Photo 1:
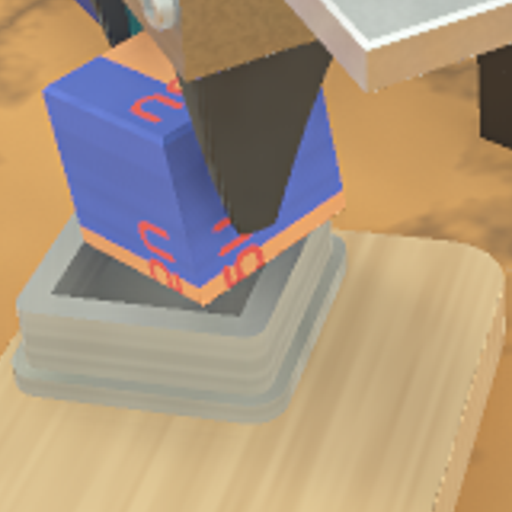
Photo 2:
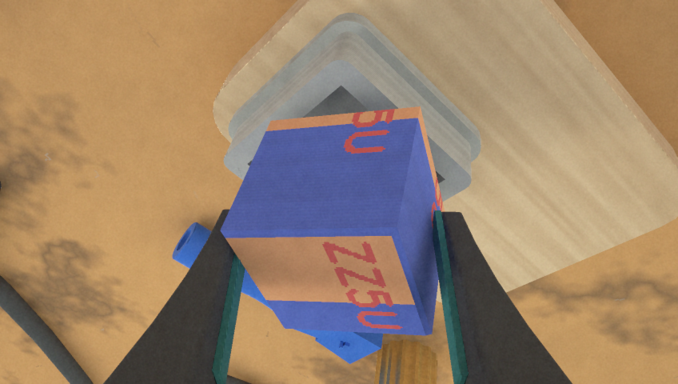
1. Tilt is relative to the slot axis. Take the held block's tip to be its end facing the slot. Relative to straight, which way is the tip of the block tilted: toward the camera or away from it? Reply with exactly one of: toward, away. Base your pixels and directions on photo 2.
toward
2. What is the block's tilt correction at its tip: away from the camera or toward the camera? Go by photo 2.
The tip needs 5° away from the camera.
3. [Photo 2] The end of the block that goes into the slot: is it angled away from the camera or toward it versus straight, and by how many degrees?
Toward the camera, 5°
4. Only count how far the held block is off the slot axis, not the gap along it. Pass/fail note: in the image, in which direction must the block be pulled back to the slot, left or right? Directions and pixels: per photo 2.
Left
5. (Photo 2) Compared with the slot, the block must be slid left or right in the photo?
Left
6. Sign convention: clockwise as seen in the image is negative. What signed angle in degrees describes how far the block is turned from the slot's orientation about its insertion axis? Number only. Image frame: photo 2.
-31
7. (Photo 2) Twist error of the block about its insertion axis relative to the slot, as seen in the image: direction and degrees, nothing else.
clockwise 31°
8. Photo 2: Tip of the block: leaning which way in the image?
Right
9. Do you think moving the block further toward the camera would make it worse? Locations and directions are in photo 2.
Yes
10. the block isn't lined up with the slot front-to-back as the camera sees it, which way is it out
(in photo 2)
forward, toward the camera
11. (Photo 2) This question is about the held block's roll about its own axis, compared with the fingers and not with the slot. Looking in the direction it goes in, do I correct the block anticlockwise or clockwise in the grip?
clockwise
